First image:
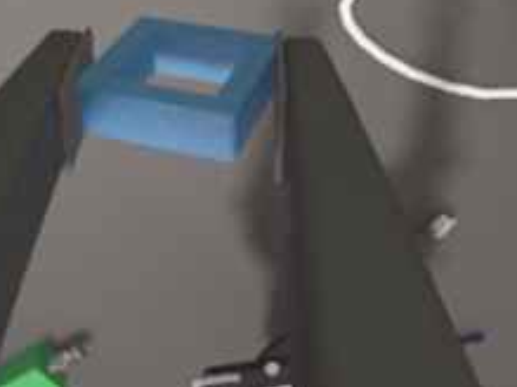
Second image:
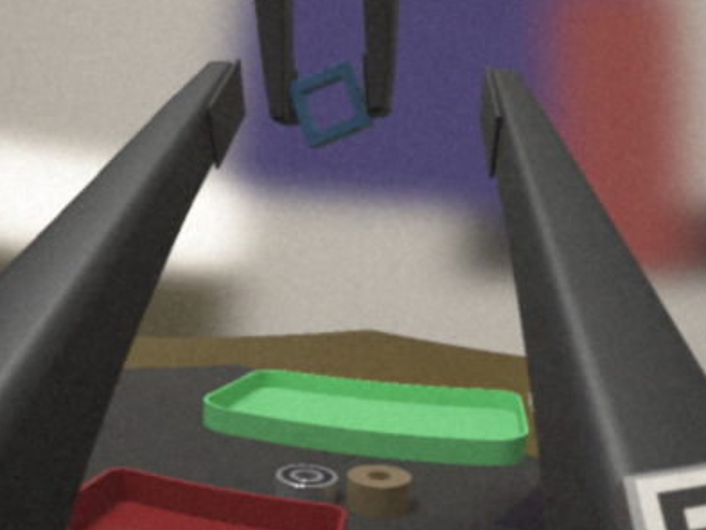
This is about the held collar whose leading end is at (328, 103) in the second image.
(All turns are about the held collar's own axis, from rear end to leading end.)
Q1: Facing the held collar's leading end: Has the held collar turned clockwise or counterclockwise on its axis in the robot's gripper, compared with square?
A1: counterclockwise

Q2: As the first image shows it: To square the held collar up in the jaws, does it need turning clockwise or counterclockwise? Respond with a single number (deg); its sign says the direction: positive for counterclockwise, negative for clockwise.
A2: 16.8

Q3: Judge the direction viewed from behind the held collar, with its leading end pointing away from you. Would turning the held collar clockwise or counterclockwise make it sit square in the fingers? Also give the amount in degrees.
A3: counterclockwise, 16.8°

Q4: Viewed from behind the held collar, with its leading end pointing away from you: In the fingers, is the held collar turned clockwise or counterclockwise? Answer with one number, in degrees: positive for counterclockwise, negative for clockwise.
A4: -16.8
